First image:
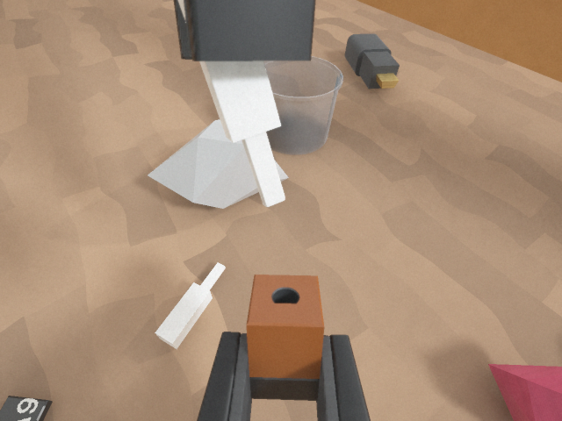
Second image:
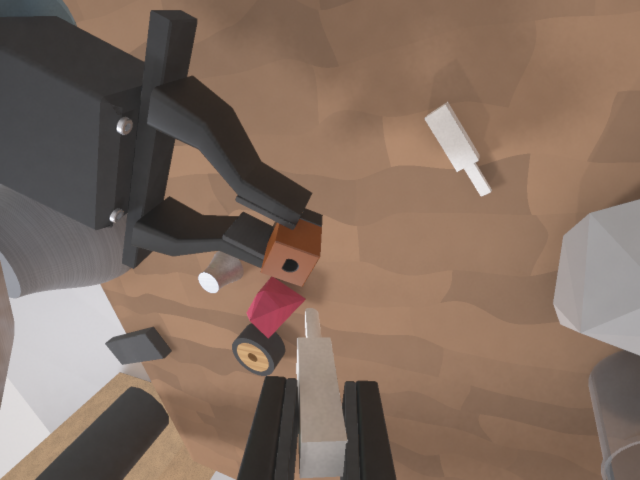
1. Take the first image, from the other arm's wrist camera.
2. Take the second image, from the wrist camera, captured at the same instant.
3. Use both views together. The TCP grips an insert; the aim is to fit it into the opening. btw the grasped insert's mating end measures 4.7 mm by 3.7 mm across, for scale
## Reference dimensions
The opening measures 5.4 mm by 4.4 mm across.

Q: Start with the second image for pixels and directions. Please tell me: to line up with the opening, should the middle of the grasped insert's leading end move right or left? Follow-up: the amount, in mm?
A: Left, 8 mm
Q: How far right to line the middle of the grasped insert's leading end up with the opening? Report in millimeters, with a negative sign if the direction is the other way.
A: -8
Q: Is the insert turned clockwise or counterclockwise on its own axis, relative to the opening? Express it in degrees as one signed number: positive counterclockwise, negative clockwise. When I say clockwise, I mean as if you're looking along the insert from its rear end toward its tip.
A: +20
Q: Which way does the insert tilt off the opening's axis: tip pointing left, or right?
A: Left
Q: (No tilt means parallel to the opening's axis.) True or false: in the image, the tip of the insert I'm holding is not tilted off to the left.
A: False
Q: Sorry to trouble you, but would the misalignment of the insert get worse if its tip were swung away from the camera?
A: Yes
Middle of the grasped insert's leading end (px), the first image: [274, 201]
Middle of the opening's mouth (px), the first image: [285, 296]
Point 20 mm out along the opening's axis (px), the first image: [286, 212]
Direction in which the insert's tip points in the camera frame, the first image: [0.27, 0.87, 0.42]
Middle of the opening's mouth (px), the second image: [289, 265]
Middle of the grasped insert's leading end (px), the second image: [309, 314]
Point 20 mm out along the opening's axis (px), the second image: [281, 316]
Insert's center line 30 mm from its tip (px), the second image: [318, 409]
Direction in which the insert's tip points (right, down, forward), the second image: [-0.07, -0.40, 0.91]
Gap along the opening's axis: 19 mm
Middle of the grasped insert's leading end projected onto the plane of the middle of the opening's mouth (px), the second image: [313, 267]
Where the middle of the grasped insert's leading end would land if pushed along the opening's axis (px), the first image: [274, 274]
